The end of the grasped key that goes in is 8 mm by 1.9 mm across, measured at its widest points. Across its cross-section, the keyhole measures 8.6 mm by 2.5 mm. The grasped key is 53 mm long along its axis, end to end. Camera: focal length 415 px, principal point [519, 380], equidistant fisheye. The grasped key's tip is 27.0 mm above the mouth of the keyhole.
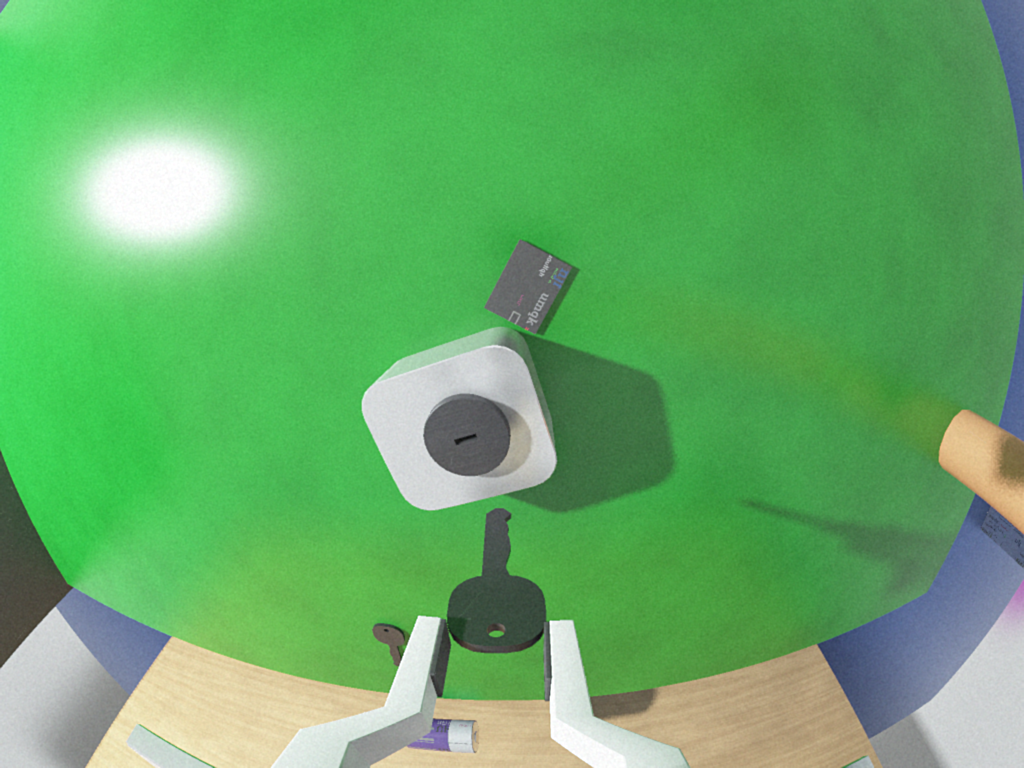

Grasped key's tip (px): [499, 510]
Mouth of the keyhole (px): [465, 439]
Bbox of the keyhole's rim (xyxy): [453, 433, 478, 445]
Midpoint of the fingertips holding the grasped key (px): [496, 634]
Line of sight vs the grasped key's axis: 35°
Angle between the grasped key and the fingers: 3°
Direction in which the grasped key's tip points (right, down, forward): [-0.03, -0.30, 0.95]
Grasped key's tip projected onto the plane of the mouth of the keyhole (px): [503, 467]
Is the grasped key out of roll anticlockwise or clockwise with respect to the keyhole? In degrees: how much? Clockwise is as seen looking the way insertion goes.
17° clockwise
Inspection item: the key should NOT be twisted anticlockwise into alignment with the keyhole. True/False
False
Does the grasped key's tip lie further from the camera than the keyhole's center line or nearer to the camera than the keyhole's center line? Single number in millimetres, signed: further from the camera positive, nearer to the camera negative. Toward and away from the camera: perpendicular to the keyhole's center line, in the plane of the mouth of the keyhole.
+8
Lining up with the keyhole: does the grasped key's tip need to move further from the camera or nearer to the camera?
Nearer
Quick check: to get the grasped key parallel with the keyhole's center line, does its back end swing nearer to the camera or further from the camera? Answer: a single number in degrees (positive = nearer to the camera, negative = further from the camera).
-1
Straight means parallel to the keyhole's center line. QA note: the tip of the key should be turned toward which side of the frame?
Right
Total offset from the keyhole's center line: 18 mm
